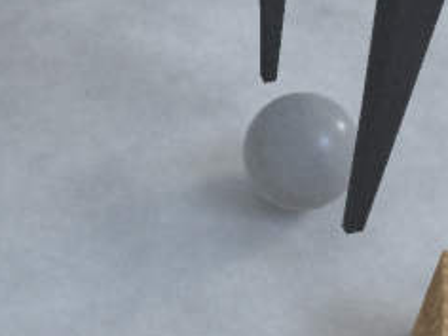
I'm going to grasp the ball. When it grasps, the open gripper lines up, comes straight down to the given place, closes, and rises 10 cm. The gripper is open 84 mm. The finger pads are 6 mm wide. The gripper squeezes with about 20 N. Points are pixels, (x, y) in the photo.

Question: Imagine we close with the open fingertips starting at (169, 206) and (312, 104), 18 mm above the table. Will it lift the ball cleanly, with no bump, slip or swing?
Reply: No
